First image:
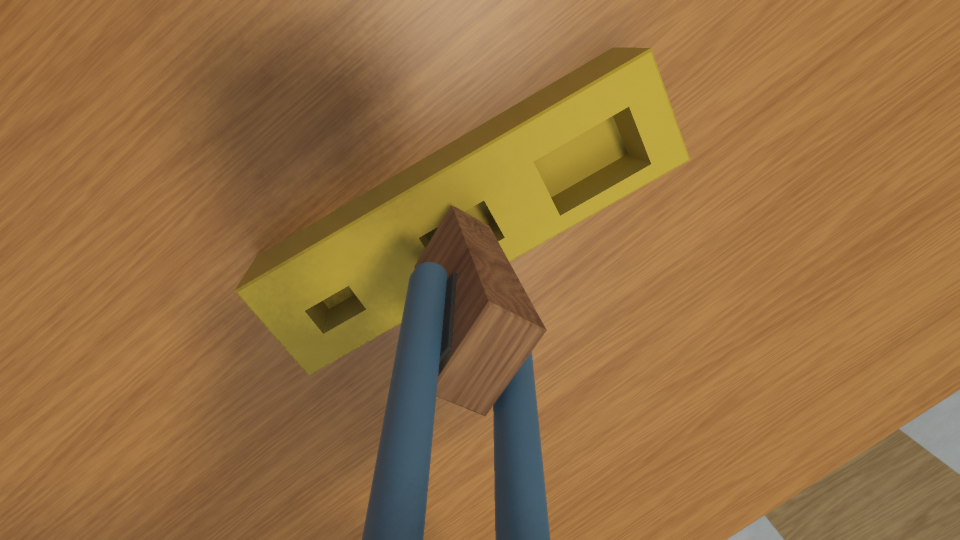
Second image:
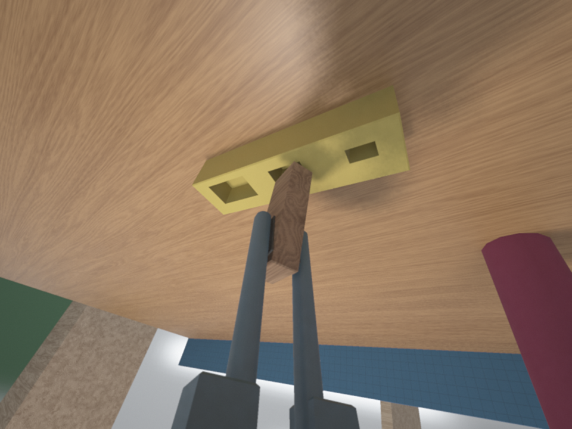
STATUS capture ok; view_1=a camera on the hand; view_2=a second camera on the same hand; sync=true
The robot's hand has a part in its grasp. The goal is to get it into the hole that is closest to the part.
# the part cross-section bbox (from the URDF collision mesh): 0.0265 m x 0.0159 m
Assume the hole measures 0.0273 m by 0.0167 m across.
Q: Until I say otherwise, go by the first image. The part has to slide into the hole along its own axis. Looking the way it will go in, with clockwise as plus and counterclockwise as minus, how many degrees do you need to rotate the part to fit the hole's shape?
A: +29.5°
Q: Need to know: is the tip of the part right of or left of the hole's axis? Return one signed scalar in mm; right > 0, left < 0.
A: -5
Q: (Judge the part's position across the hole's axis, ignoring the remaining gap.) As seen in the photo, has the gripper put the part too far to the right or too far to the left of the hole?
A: It has put it too far to the left.
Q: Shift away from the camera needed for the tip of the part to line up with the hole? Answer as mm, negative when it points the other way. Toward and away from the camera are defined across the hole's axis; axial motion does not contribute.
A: 0
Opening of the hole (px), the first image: (462, 237)
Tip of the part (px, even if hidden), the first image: (451, 245)
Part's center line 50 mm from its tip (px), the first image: (470, 308)
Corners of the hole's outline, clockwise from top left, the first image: (418, 238), (484, 200), (504, 237), (441, 273)
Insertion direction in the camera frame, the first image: [-0.16, -0.39, 0.91]
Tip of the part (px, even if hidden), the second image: (293, 177)
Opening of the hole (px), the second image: (288, 174)
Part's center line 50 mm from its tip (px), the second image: (281, 232)
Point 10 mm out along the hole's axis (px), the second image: (285, 184)
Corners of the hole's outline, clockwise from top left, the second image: (267, 171), (299, 161), (309, 177), (278, 186)
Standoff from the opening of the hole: 3 mm
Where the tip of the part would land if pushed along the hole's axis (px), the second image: (293, 173)
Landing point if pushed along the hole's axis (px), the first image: (450, 242)
